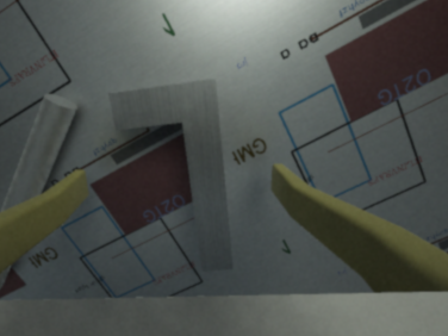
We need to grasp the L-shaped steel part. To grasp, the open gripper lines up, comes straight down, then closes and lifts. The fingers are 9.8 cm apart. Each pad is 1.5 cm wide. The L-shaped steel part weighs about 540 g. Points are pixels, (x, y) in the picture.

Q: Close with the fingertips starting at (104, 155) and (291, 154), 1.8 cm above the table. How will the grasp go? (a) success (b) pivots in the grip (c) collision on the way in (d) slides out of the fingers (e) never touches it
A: a
